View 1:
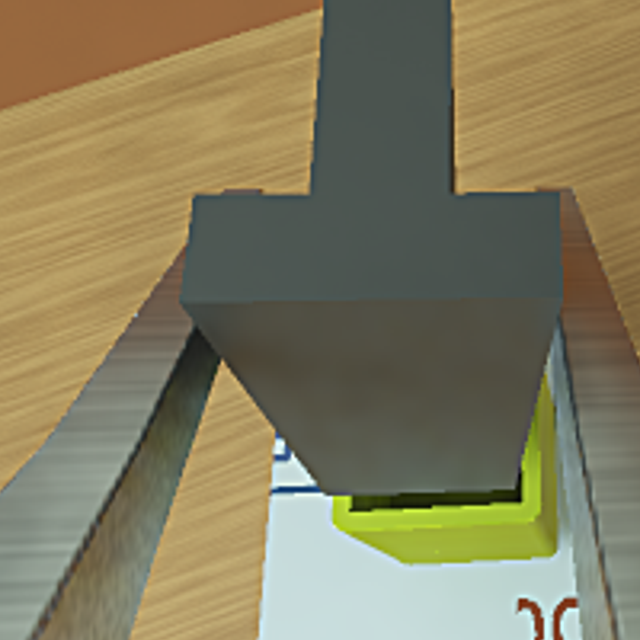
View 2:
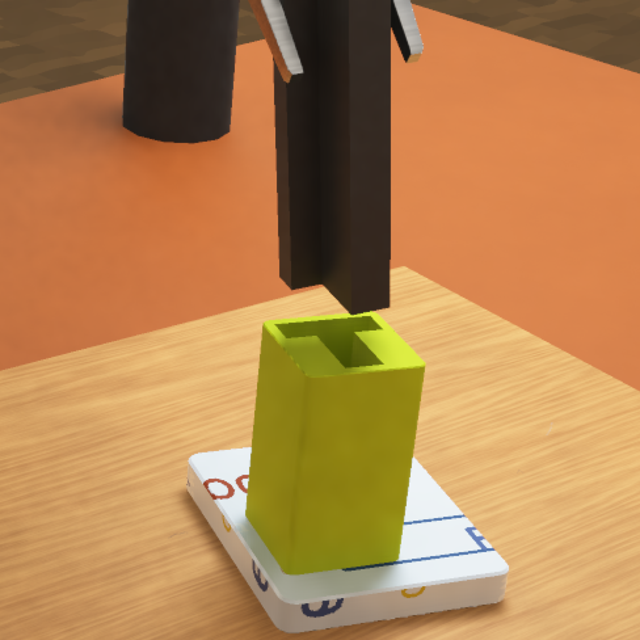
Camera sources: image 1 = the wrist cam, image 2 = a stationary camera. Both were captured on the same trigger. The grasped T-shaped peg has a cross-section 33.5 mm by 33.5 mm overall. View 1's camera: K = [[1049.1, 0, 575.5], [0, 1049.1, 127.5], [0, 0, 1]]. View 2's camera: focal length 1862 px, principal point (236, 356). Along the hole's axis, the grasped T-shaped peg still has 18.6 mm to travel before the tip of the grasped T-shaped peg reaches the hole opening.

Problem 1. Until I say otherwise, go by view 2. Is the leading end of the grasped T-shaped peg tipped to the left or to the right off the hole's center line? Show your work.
Leading end at (349, 288)
50 mm back along its center line: (347, 139)
If it were straight, that would be at (366, 136)
The difference has a component of 18.5 px to the left
At about 3.35 px/mm, that's 18.5 / 3.35 = 5.5 mm
Its top leans asin(5.5 / 50) = 6° that way, so its leading end points to the right
So: right
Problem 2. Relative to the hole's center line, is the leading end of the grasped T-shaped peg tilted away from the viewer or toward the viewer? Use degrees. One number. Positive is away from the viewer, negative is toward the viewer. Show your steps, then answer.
If it were straight, the grasped T-shaped peg would be seen about 66° from end-on
It's seen about 63° from end-on
Its top leans 66 - 63 = 3° toward the viewer, so its leading end points away from the viewer
So: 3
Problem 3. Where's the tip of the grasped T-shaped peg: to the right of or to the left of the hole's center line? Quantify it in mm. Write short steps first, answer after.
Leading end at (349, 288), hole at (343, 342)
Gap along the axis ≈ 18.6 mm
Pushed straight in, it lands at (343, 342)
Its miss has a component of 0.2 px to the left
Scale that way ≈ 3.17 px/mm
Offset = 0.2 / 3.17 = 0.1 mm
So: left, 0.1 mm
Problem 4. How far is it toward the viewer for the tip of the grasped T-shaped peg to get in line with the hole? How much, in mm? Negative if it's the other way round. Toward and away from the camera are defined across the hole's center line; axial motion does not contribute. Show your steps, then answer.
View 2: leading end at (349, 288), hole at (343, 342)
View 1: leading end at (422, 398), hole at (437, 419)
Let g be the gap along the axis, d the offset away from view 2's camera, and s the offset to the right in view 2
s ≈ -0.1 mm
In view 2 it looks 16.8 mm out along the axis: 0.9 g + 0.43 d = 16.8
In view 1 it looks 0.0 mm across the axis (right is positive): -0.87 d - 0.49 s = 0.0
Solving: g = 18.6 mm, d = 0.1 mm
So: 0.1
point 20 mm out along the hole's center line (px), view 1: (421, 396)
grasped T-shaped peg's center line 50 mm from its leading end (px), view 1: (410, 314)
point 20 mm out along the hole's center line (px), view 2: (349, 284)
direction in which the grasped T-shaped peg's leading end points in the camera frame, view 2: [0.04, 0.87, 0.48]
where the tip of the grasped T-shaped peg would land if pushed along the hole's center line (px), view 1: (437, 419)
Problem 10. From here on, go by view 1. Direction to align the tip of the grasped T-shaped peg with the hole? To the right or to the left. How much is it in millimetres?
0.0 mm
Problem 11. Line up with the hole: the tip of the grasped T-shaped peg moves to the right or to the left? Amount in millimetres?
0.0 mm
